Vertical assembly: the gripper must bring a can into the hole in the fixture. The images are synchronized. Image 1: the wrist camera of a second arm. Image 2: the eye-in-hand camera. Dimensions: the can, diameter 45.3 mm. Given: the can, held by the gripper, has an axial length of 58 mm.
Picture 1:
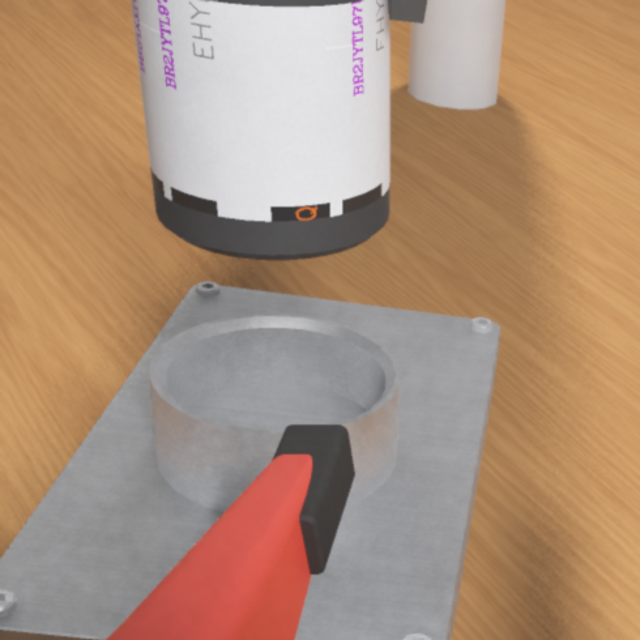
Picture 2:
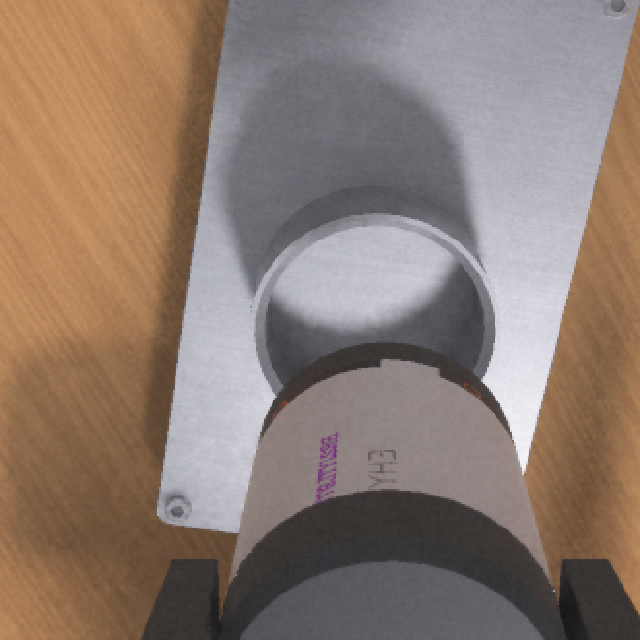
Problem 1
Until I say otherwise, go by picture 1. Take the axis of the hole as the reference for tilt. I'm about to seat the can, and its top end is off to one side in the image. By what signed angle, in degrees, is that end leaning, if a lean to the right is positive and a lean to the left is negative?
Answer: -2°

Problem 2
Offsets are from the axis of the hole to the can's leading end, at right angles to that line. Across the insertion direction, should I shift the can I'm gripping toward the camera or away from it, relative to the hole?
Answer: I should shift it away from the camera.
